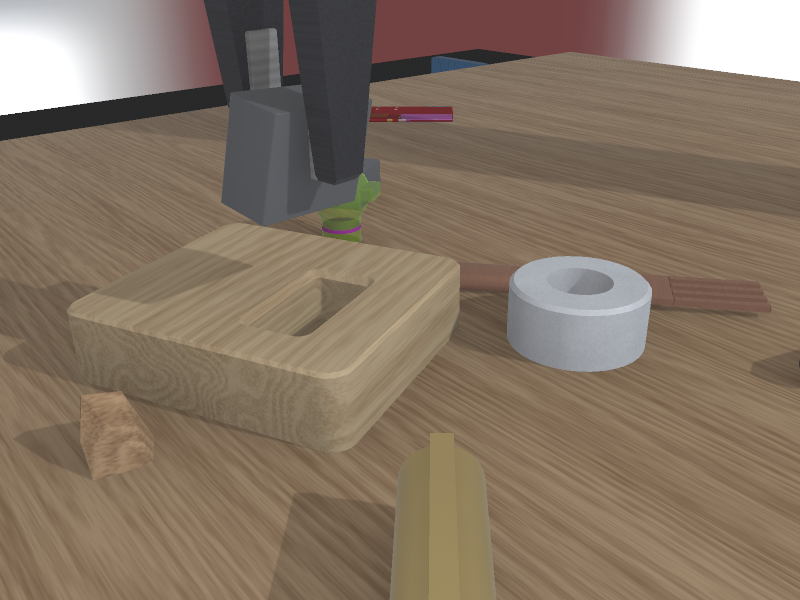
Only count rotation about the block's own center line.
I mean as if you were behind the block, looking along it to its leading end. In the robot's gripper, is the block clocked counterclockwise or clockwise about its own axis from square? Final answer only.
counterclockwise
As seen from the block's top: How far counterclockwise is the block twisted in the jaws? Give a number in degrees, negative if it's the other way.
6
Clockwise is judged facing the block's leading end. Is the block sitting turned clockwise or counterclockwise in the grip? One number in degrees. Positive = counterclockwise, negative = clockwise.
-6
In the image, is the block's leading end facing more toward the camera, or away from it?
away
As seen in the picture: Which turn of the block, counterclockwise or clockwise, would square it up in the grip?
clockwise
